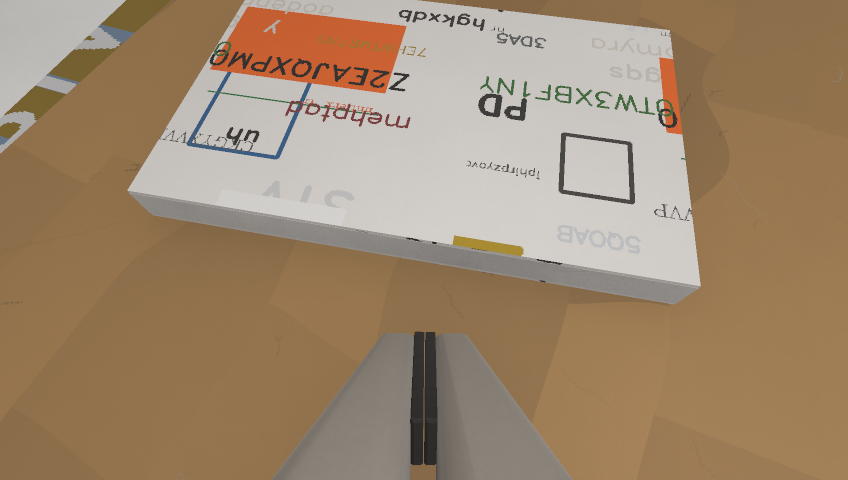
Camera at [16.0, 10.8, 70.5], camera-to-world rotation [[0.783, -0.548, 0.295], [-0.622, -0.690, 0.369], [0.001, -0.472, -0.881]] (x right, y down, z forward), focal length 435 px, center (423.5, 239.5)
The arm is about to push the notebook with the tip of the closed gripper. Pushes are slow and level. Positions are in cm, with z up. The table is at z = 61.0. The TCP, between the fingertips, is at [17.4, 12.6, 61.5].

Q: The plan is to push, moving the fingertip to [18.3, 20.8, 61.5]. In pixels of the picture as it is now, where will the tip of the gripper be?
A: [268, 103]

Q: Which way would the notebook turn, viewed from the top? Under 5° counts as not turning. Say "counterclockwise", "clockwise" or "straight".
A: clockwise
